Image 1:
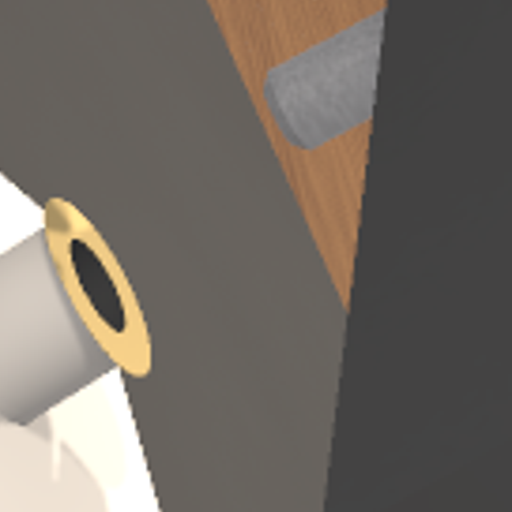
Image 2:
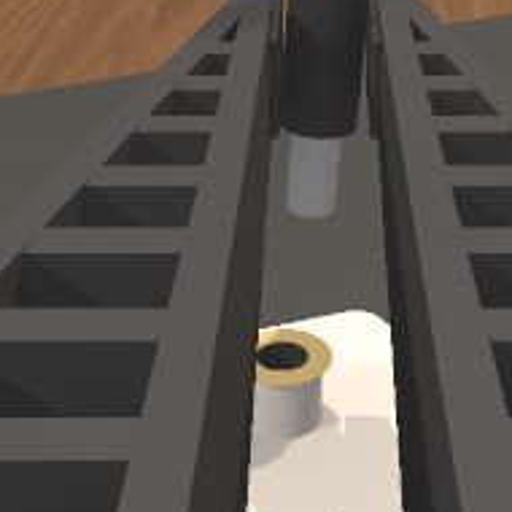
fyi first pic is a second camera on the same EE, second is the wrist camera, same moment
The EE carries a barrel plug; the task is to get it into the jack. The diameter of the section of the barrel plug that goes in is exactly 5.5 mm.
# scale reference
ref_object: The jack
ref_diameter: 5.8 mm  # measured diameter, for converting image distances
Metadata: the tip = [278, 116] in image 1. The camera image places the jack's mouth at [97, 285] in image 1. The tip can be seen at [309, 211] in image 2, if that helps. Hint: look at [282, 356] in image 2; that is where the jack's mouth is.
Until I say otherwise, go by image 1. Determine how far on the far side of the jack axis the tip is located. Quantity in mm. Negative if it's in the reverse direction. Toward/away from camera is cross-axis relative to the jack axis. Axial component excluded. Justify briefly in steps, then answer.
Image 1: tip at [278, 116], jack at [97, 285]
Image 2: tip at [309, 211], jack at [282, 356]
Let g be the gap along the axis, d the offset away from image 1's camera, and s the offset downward in image 1
s ≈ -2.7 mm
In image 1 it looks 15.0 mm out along the axis: 0.95 g + 0.3 d = 15.0
In image 2 it looks 3.2 mm across the axis (right is positive): 0.54 d + 0.84 s = 3.2
Solving: g = 12.6 mm, d = 10.1 mm
Answer: 10.1
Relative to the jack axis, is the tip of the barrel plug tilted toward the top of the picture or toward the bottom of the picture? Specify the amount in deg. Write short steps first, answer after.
Tip at [278, 116]
10 mm back along its center line: [415, 42]
If it were straight, that would be at [409, 33]
The difference has a component of 11.1 px toward the bottom of the picture
At about 16.46 px/mm, that's 11.1 / 16.46 = 0.7 mm
Its rear end leans asin(0.7 / 10) = 4° that way, so its tip points toward the top of the picture
Answer: 4 degrees up
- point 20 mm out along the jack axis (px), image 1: [383, 104]
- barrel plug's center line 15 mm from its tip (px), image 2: [320, 89]
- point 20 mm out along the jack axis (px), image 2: [281, 190]
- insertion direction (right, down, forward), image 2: [-0.01, 0.95, 0.32]
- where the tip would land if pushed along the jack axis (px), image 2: [309, 308]
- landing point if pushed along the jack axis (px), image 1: [116, 218]
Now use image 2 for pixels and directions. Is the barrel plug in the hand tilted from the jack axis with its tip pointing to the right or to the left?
left
